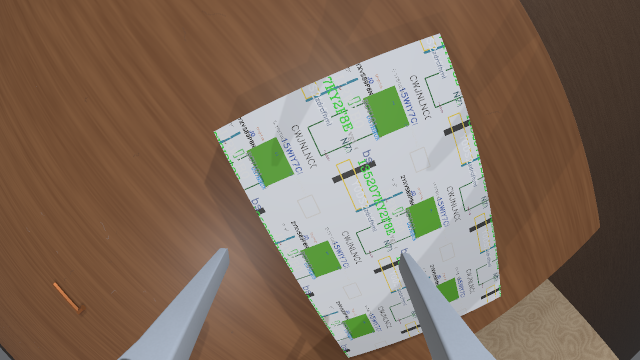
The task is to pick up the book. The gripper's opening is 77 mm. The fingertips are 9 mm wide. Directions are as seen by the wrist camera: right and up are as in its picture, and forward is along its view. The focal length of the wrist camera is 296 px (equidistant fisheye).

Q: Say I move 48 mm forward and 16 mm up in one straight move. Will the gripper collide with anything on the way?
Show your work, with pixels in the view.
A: Path of the gripper's tip: (314, 259) to (315, 211)
Height above the table: 63 mm to 12 mm
After 42 mm, a finger hits the book at (381, 225).
Answer: Yes
